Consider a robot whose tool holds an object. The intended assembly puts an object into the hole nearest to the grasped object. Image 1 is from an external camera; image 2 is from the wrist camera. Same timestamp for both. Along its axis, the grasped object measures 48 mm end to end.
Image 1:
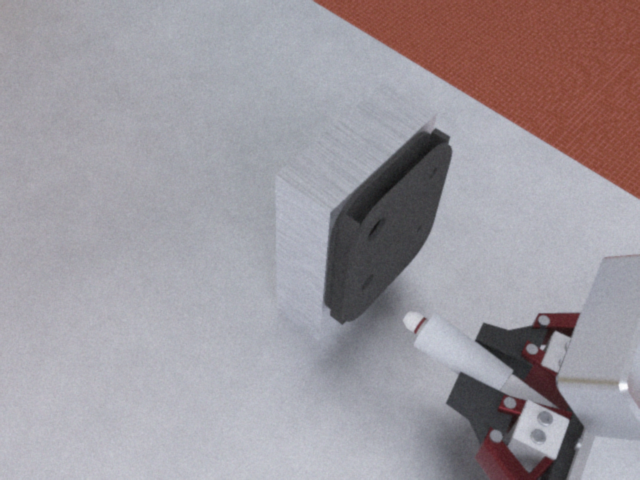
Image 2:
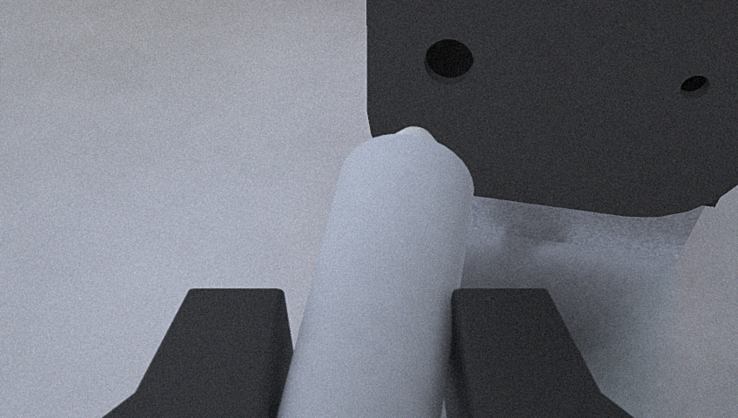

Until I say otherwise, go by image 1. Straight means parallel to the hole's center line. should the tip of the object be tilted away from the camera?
yes
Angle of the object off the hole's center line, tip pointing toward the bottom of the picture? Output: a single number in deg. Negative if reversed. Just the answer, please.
+1
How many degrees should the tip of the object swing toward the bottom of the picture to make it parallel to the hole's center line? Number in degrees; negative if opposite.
-1
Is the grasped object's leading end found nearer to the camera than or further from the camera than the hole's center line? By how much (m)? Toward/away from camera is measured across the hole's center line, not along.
nearer, 0.0007 m
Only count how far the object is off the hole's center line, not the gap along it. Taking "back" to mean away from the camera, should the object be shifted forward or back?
back
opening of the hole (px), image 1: (367, 282)
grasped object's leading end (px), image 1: (406, 316)
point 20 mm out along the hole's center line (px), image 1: (405, 308)
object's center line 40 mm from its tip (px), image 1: (487, 372)
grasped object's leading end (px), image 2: (415, 141)
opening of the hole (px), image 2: (448, 62)
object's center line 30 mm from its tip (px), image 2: (378, 320)
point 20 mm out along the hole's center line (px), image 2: (433, 130)
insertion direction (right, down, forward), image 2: [0.21, -0.66, 0.72]
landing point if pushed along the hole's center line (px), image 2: (435, 63)
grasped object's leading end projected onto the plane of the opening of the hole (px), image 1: (364, 285)
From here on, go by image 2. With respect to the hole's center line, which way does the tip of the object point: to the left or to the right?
left
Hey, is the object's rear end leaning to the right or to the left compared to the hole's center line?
right
